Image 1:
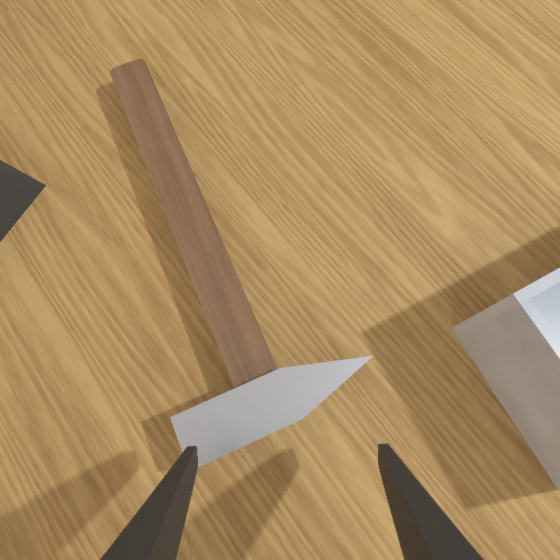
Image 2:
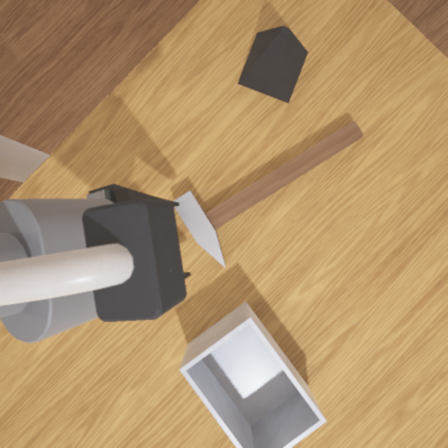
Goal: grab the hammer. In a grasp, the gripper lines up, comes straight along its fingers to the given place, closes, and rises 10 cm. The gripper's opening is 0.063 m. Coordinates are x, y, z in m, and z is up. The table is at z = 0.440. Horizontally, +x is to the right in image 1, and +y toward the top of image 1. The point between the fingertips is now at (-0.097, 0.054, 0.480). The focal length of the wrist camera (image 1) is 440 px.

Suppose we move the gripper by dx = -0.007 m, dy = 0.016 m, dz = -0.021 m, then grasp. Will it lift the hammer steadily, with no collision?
No

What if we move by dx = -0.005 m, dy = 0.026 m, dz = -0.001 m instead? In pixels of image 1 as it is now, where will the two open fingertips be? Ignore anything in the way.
(187, 379) and (357, 377)

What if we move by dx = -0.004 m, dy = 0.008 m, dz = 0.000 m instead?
(187, 431) and (364, 429)
